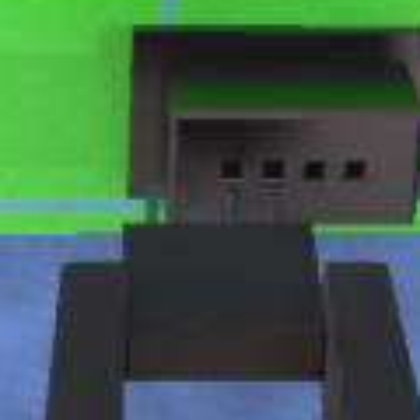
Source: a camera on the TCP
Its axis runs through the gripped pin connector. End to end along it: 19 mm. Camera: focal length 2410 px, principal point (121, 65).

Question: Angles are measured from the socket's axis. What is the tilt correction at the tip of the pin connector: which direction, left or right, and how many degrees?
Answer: Left, 3°

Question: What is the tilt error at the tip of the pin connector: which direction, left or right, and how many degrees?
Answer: Right, 3°
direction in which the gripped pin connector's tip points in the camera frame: [0.00, -0.44, 0.90]
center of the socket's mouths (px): (294, 172)

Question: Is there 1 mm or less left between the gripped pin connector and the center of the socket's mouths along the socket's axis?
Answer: yes
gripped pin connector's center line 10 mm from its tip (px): (219, 273)
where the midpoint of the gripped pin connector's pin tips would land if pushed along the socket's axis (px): (212, 188)
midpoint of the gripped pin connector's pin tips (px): (213, 191)

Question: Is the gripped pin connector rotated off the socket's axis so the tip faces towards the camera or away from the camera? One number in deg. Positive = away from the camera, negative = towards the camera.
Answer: -1
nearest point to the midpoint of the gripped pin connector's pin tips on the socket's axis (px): (295, 174)

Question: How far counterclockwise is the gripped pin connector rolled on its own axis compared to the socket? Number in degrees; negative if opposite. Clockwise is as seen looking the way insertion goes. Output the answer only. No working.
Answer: 2
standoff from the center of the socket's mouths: 0 mm
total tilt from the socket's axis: 3 degrees
